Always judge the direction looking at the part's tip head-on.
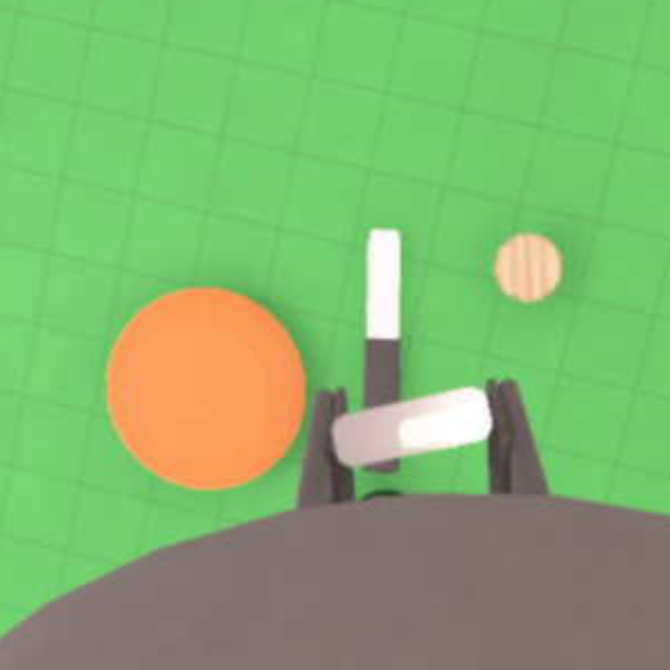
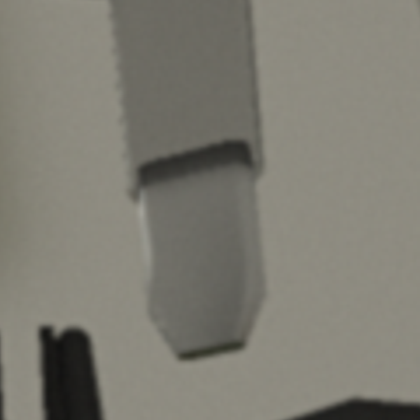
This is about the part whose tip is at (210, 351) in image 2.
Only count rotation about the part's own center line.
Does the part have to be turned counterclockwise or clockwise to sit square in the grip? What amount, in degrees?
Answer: 9° counterclockwise
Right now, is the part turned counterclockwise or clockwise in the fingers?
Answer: Clockwise
